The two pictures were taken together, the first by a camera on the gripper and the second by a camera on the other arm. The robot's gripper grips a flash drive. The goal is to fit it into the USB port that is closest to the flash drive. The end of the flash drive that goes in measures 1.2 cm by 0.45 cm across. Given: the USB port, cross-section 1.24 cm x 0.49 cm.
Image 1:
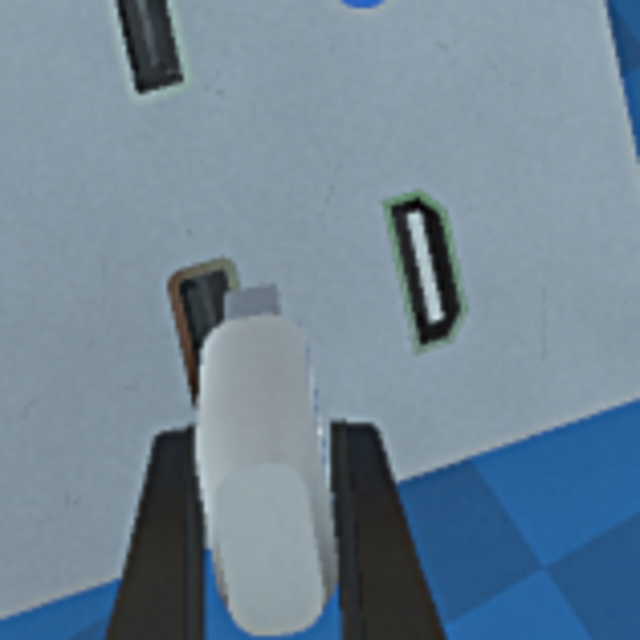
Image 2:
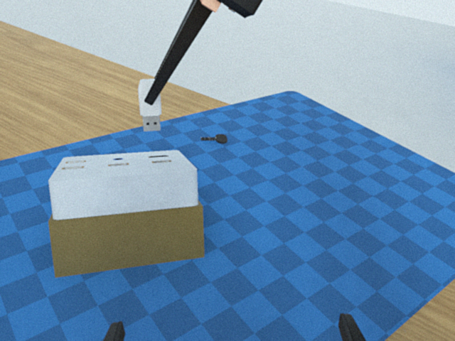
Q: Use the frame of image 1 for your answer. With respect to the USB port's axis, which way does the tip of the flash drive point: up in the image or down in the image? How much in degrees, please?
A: 1 degree up
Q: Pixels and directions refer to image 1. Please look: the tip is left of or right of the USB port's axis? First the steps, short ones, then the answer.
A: Tip at (262, 356), USB port at (214, 336)
Gap along the axis ≈ 24.1 mm
Pushed straight in, it lands at (198, 280)
Its miss has a component of 16.6 px left
Scale that way ≈ 9.97 px/mm
Offset = 16.6 / 9.97 = 1.7 mm
So: left
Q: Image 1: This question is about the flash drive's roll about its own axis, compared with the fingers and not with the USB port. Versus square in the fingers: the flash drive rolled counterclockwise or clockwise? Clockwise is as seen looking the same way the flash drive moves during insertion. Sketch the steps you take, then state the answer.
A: Across its tip, its midline runs from (236, 361) to (288, 352)
Square in the fingers, that would run from (235, 357) to (288, 355)
So it's rolled about 7° counterclockwise
So: counterclockwise
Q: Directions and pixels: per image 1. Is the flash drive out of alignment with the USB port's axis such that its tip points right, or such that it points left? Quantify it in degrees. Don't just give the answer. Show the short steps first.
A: Tip at (262, 356)
30 mm back along its center line: (267, 507)
If it were straight, that would be at (375, 491)
The difference has a component of 105.1 px left
At about 14.07 px/mm, that's 105.1 / 14.07 = 7.5 mm
Its back end leans asin(7.5 / 30) = 14° that way, so its tip points right
So: 14 degrees right
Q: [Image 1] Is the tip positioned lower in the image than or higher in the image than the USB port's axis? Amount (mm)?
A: 5.5 mm higher
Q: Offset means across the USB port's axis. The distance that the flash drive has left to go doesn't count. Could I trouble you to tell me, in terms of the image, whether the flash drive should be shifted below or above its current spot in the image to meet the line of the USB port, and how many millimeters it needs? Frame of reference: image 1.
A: Below, 5.5 mm
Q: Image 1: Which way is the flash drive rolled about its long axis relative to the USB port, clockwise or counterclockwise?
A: clockwise
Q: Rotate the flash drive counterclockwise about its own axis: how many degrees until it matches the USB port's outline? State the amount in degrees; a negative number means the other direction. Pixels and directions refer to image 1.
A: 3
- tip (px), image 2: (152, 129)
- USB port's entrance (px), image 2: (161, 161)
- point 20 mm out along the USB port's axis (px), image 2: (160, 135)
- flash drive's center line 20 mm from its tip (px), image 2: (150, 103)
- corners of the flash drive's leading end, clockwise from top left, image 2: (143, 129), (160, 128), (160, 130), (143, 131)
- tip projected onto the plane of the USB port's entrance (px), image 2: (153, 162)
